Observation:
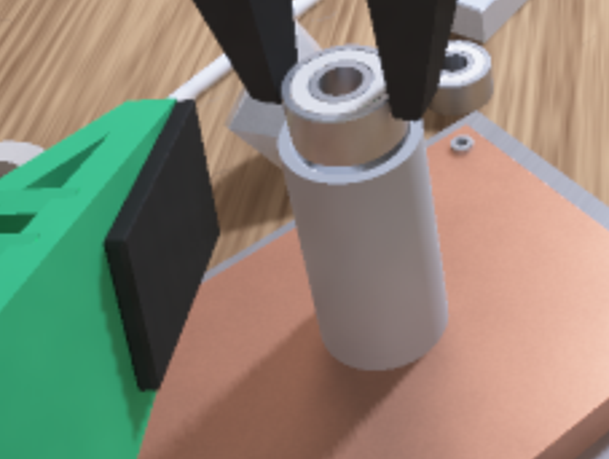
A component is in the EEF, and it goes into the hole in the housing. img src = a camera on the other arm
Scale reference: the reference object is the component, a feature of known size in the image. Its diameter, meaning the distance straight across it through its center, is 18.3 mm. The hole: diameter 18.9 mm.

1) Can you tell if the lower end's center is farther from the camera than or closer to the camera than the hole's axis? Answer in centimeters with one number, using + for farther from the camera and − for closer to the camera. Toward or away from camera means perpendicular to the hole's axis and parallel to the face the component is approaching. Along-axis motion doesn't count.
-1.4
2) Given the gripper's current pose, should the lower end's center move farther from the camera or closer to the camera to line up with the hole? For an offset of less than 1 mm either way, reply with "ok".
Farther
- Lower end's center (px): x=350, y=125
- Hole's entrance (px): x=350, y=133
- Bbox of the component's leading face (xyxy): [291, 87, 408, 166]
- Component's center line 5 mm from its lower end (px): x=344, y=101
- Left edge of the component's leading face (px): x=291, y=138
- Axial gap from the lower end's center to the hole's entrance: 1.3 cm
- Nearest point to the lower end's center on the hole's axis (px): x=339, y=72
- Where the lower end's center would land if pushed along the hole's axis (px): x=361, y=187
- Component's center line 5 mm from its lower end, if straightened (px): x=345, y=101
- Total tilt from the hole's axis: 1°
